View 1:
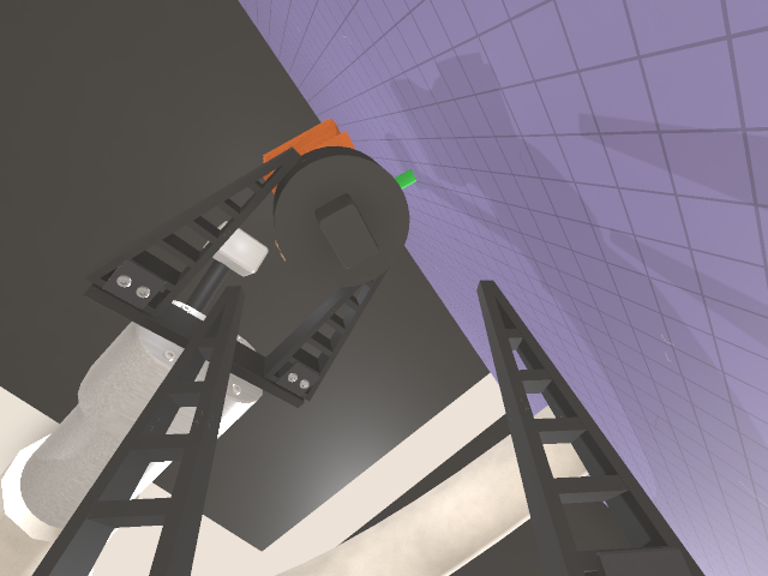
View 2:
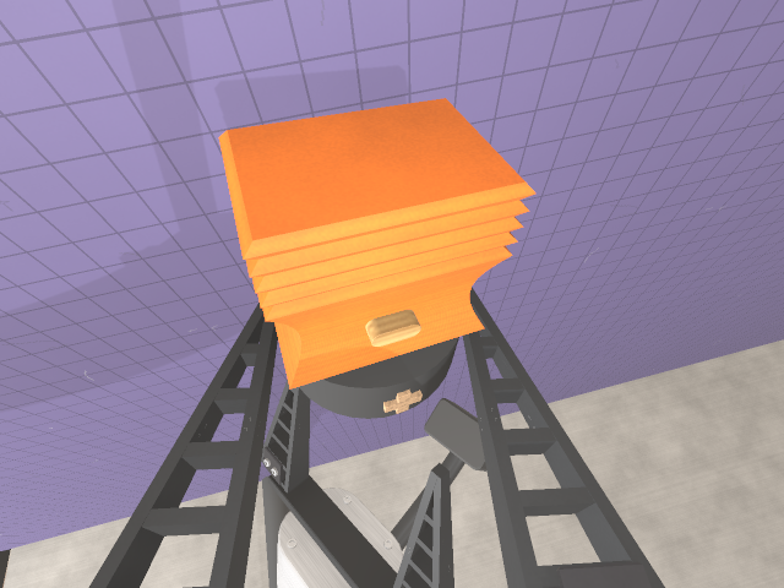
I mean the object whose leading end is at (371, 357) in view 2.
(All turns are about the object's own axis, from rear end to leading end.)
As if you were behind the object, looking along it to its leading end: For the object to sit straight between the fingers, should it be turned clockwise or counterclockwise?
clockwise

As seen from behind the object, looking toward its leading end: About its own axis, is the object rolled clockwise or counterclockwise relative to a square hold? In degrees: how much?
18° counterclockwise

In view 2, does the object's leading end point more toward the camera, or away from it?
away

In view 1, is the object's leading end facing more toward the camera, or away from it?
toward
